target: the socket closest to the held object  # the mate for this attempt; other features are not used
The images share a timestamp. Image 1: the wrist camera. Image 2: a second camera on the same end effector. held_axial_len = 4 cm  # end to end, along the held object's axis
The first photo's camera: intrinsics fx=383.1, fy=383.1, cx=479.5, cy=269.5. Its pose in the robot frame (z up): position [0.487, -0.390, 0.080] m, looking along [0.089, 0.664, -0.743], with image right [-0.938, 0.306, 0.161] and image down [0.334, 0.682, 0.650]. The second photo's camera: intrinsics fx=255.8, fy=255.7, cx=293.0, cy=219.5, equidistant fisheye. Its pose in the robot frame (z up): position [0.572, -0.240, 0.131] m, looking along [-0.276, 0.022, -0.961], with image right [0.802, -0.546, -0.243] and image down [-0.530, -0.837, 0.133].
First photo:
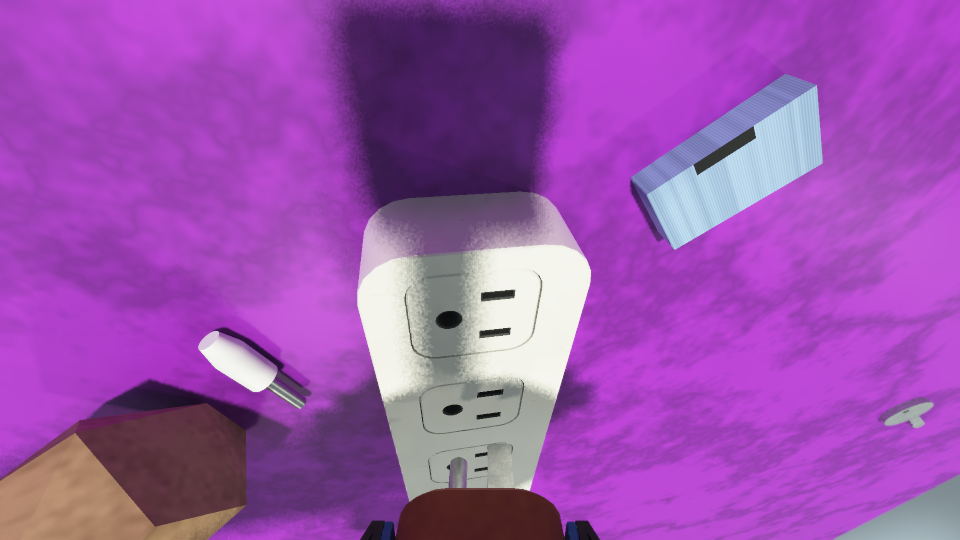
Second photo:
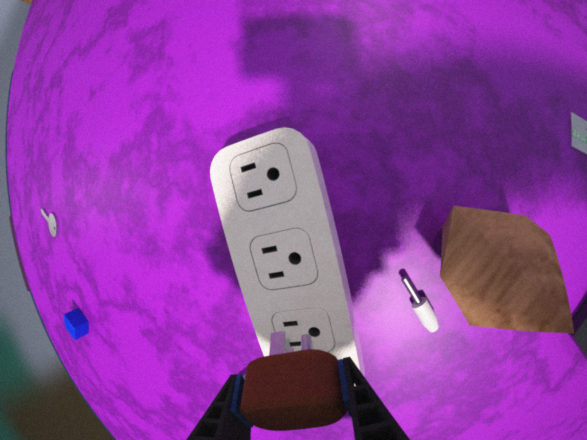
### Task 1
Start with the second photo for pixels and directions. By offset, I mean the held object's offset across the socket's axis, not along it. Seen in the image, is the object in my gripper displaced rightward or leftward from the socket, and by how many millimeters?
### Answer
Leftward, 3.1 mm

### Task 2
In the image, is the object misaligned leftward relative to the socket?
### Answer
Yes

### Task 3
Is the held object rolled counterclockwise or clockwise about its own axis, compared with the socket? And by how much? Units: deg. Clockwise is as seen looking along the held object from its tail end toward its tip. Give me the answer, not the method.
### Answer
0°

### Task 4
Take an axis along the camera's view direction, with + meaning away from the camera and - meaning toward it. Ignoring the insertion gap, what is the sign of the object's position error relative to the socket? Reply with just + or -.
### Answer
-

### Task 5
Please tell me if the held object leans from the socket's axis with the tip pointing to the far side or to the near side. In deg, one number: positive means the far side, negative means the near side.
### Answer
-10

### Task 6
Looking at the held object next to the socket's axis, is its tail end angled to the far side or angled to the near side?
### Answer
Far side

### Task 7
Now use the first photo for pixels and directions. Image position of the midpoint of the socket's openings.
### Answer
(472, 407)

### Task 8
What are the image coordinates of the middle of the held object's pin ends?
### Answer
(480, 462)

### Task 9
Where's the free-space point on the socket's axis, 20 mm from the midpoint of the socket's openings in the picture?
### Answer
(483, 478)

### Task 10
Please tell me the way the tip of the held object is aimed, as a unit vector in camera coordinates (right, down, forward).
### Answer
[0.00, -0.39, 0.92]

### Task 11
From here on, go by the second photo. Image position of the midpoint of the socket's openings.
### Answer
(303, 333)

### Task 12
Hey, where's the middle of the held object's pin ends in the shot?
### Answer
(293, 338)

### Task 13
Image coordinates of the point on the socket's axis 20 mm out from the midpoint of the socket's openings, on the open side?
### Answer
(293, 356)

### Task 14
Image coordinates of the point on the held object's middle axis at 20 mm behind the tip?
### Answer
(293, 375)

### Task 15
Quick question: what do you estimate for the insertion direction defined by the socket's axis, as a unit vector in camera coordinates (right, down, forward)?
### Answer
[0.24, -0.13, 0.96]

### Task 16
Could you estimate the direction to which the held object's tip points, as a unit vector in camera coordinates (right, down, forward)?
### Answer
[0.00, -0.39, 0.92]

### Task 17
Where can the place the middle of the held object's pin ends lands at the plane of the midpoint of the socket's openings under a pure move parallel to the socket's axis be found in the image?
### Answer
(300, 324)

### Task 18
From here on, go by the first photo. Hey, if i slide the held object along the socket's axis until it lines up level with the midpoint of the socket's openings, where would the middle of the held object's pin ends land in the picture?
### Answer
(472, 416)

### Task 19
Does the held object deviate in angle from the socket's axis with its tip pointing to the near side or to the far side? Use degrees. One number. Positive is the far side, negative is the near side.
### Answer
+19

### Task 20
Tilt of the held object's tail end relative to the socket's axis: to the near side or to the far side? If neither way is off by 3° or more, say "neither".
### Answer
Near side
